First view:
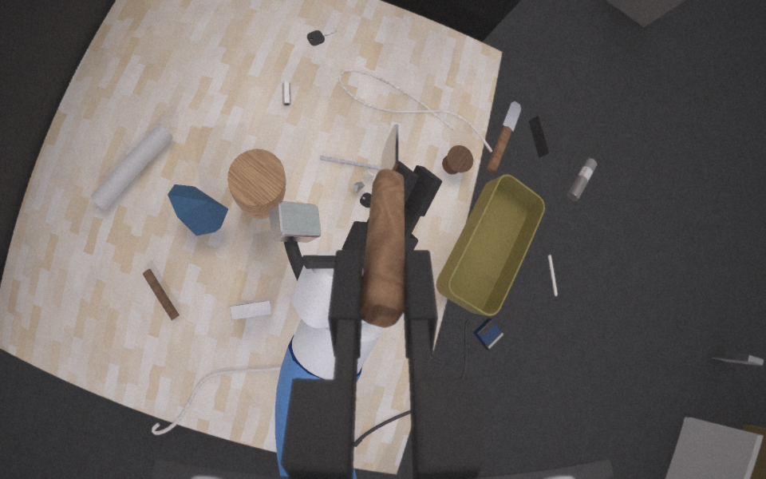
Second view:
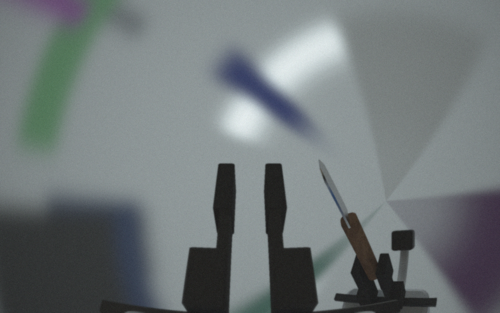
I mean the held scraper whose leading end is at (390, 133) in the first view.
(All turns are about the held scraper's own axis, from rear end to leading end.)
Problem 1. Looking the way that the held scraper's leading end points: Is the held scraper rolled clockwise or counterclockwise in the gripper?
clockwise
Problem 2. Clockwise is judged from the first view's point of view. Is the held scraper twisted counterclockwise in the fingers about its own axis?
no
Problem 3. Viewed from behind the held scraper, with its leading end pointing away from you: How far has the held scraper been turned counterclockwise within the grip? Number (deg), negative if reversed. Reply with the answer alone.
-22
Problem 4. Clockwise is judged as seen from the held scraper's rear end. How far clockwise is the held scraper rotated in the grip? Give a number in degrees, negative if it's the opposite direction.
22
